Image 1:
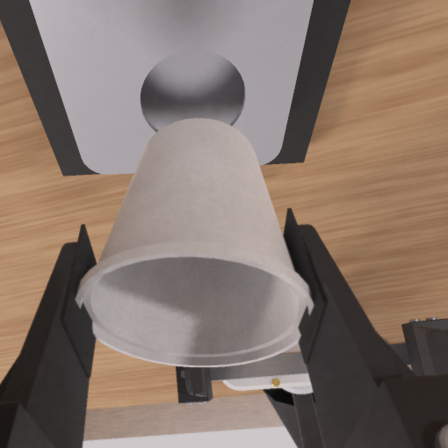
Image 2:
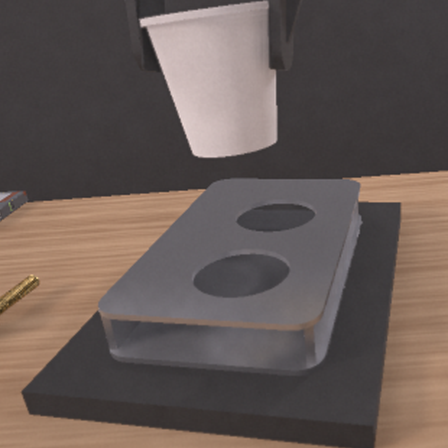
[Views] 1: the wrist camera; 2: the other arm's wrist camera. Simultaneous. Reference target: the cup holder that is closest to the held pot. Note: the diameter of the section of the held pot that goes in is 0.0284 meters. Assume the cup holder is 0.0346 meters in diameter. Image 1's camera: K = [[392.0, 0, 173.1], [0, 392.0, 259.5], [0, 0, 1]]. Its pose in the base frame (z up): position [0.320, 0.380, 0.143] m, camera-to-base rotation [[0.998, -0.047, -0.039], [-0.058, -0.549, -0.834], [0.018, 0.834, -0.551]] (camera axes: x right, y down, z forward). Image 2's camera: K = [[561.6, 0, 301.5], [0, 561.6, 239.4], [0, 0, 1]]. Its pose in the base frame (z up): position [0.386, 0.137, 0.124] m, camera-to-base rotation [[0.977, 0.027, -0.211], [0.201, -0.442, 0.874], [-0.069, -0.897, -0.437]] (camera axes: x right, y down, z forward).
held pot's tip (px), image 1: (198, 168)
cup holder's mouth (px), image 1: (192, 102)
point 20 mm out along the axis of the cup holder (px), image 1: (195, 142)
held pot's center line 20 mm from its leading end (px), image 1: (195, 229)
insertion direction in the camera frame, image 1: [-0.02, -0.83, 0.55]
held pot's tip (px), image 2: (235, 145)
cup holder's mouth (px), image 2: (241, 271)
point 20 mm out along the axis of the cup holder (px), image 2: (234, 219)
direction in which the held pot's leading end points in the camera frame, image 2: [0.13, 0.92, 0.37]
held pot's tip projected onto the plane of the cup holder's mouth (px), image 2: (248, 257)
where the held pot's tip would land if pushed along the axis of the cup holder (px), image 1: (190, 71)
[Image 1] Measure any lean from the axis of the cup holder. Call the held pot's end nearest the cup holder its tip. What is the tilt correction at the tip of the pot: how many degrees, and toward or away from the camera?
3° toward the camera
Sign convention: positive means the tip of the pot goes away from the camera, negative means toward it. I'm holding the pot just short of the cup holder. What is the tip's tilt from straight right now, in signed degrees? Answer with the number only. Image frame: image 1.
3
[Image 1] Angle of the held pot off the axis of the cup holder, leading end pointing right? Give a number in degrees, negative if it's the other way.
4
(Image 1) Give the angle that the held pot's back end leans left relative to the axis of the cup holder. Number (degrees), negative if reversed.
4
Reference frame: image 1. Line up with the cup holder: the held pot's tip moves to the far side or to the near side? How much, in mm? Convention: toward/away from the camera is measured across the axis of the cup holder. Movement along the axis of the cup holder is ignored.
10.7 mm to the far side
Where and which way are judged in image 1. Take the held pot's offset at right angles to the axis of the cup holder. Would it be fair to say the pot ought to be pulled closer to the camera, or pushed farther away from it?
pushed
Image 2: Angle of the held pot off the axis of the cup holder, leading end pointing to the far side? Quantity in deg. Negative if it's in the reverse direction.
-4
